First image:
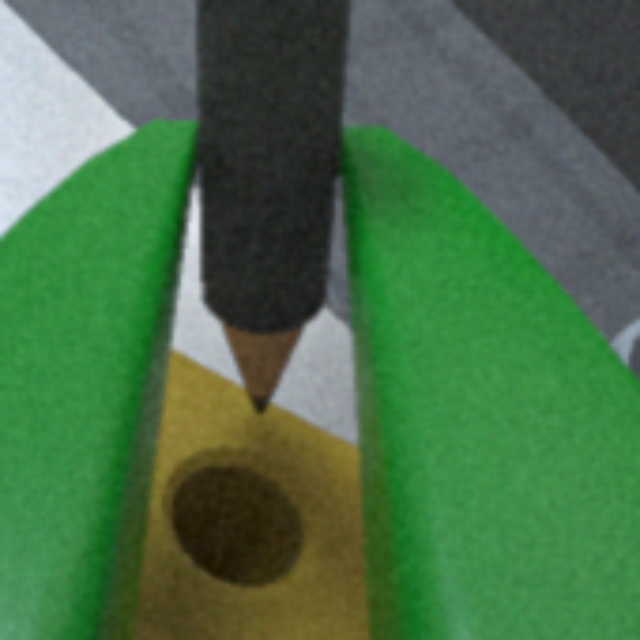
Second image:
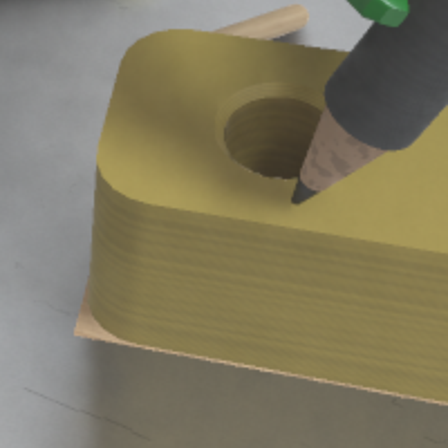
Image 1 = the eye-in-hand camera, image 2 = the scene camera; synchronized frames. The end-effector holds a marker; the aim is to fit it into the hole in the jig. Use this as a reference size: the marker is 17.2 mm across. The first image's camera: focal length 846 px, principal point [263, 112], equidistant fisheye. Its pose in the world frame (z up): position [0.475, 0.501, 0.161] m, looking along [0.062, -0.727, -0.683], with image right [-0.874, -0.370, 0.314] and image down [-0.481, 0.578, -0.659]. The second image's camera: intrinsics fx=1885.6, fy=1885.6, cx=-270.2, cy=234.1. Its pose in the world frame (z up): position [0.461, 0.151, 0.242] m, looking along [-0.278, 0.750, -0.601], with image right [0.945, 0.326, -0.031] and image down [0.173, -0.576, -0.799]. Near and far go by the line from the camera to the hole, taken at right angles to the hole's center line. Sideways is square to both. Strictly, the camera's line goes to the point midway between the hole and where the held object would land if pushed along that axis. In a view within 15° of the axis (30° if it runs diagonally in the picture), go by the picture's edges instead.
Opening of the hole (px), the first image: [244, 517]
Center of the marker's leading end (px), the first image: [259, 410]
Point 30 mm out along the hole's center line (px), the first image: [339, 402]
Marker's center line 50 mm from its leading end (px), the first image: [269, 136]
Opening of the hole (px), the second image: [282, 129]
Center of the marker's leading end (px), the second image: [295, 201]
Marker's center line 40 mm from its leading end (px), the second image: [419, 52]
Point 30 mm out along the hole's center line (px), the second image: [303, 9]
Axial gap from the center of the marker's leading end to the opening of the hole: 1.8 mm
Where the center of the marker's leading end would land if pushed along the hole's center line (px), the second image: [294, 208]
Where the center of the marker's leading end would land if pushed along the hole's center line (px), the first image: [255, 417]

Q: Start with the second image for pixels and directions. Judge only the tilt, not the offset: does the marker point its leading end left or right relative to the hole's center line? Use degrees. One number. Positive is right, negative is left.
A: -21

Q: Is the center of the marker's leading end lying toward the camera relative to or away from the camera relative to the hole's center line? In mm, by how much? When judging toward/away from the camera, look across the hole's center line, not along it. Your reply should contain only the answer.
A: Toward, 18.5 mm

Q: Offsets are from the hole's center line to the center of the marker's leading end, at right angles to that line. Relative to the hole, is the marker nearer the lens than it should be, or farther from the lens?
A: Nearer
